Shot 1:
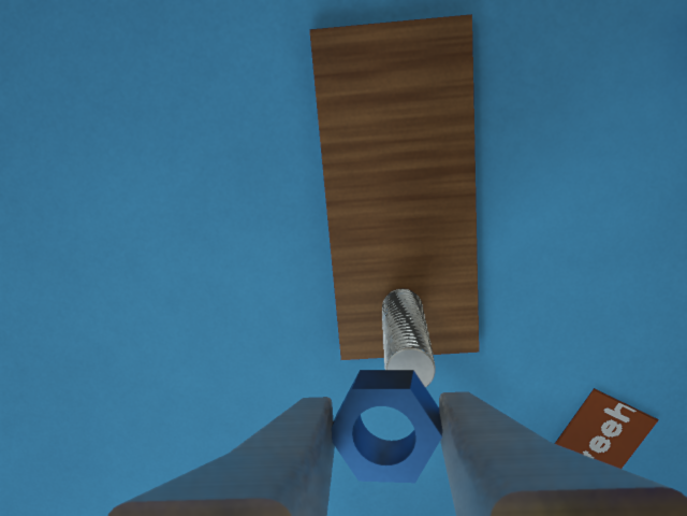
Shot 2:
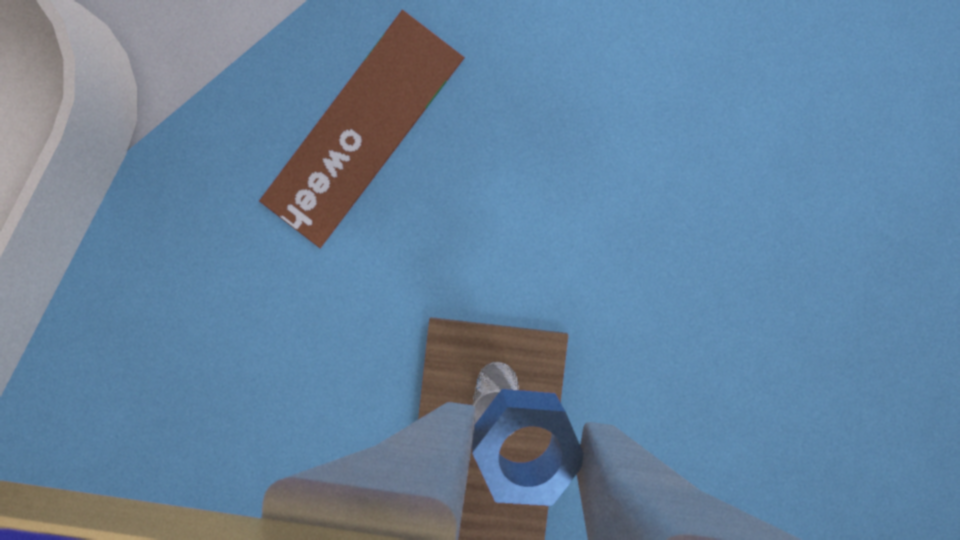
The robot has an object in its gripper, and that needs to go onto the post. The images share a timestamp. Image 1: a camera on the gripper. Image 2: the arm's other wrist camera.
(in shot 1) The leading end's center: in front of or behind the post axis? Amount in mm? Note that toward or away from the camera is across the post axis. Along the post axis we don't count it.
behind, 0.5 mm

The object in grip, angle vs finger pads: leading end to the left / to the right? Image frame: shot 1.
right

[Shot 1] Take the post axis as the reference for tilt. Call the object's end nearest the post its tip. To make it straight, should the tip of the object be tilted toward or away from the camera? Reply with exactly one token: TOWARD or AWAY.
TOWARD

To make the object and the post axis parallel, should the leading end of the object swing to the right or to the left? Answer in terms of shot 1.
left

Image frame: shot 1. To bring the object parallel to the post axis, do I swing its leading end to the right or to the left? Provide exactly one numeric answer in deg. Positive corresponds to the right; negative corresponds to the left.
-7
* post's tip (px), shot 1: [410, 371]
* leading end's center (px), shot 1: [389, 413]
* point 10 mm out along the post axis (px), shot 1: [414, 398]
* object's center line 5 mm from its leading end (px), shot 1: [386, 426]
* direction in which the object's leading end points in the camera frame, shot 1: [0.18, -0.19, 0.96]
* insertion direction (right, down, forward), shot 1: [0.04, -0.30, 0.95]
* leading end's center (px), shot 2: [522, 434]
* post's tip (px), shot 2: [496, 415]
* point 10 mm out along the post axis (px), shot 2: [495, 429]
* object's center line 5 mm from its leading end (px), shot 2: [526, 447]
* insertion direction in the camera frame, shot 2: [0.03, -0.03, 1.00]
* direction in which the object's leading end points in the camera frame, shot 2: [-0.09, -0.16, 0.98]
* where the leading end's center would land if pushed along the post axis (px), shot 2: [519, 415]
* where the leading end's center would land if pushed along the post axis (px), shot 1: [387, 375]
